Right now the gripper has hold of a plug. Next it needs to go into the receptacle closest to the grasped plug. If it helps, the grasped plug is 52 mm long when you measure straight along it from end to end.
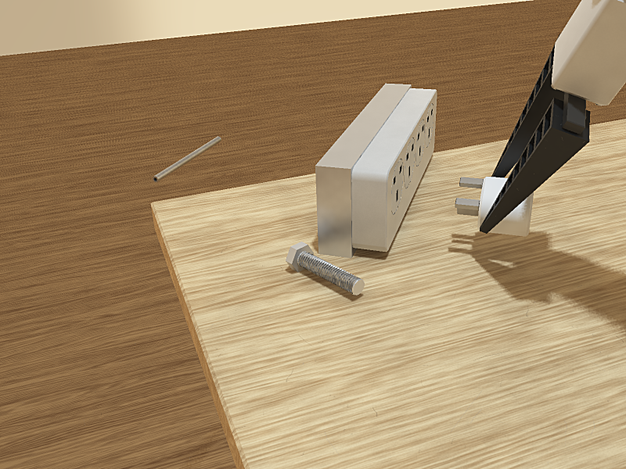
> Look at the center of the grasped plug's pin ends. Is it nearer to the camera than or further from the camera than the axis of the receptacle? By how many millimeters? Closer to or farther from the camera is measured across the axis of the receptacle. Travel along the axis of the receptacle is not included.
Can't tell exactly from this view: somewhere between 6 mm nearer and 12 mm further. I'd look again from closer, or from another side.

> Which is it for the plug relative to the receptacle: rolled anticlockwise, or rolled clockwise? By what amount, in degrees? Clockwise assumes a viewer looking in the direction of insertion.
anticlockwise, 20°

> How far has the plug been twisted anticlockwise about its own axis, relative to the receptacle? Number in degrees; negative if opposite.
20

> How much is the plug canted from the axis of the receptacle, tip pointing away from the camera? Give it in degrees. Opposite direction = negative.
0
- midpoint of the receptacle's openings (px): (397, 186)
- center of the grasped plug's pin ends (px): (457, 201)
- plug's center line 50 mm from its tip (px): (528, 208)
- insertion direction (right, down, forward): [-0.95, -0.12, 0.30]
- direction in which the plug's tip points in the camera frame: [-0.95, -0.11, 0.30]
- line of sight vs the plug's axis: 85°
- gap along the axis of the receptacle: 45 mm
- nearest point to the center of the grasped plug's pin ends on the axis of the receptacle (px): (458, 192)
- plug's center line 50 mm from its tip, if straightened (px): (528, 208)
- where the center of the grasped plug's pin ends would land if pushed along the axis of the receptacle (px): (397, 195)
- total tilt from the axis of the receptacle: 0°
